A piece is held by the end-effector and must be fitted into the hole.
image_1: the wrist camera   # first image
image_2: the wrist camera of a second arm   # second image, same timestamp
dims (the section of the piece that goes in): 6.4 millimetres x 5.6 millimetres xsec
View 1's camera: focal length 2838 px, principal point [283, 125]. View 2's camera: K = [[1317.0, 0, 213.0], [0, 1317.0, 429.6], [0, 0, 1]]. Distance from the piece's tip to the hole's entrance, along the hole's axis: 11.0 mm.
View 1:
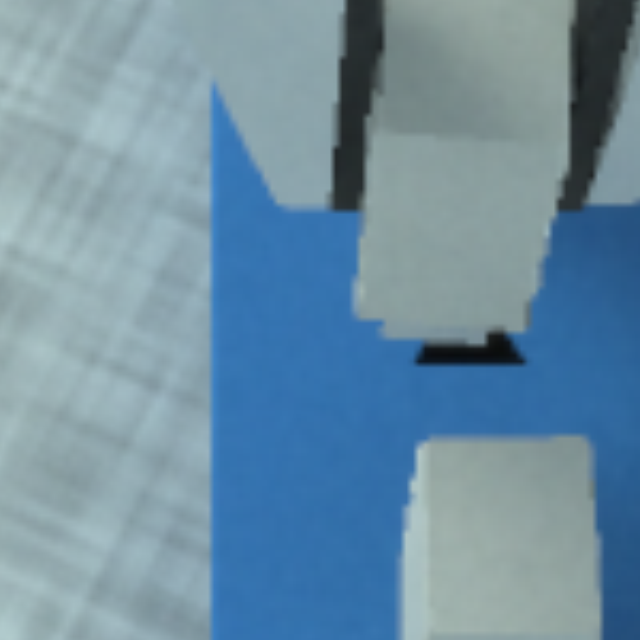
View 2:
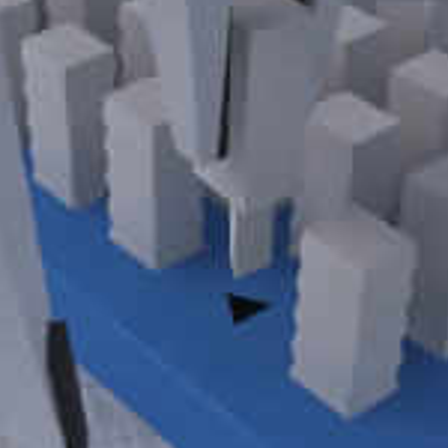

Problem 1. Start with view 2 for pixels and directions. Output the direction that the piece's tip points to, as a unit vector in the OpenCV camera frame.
[-0.01, 0.71, 0.70]

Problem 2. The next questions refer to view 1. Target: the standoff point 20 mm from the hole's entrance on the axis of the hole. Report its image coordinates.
[489, 216]

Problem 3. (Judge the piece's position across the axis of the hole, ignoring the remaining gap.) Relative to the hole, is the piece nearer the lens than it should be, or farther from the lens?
Nearer

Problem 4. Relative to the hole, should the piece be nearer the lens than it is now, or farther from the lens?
Farther

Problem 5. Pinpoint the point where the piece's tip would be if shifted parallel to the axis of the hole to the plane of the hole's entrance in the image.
[425, 373]

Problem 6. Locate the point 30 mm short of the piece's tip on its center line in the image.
[465, 113]

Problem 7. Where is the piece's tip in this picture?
[434, 314]

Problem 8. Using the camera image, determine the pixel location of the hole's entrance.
[468, 332]

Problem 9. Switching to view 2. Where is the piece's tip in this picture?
[244, 265]

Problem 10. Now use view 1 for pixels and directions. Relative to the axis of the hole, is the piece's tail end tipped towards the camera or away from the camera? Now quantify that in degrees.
0.0°

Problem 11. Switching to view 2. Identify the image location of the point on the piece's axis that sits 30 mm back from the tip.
[251, 72]

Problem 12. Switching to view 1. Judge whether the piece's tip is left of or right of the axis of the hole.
left

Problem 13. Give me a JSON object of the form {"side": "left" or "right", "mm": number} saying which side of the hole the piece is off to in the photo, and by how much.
{"side": "left", "mm": 2.3}

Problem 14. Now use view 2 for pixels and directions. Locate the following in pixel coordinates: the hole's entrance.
[244, 307]

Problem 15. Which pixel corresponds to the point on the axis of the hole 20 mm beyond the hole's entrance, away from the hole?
[248, 195]

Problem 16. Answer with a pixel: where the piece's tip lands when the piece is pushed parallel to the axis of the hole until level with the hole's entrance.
[242, 325]

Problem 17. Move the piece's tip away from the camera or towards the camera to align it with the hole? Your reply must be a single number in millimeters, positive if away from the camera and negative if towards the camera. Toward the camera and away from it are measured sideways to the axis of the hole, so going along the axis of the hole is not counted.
4.0

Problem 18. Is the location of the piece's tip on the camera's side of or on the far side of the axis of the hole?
camera's side
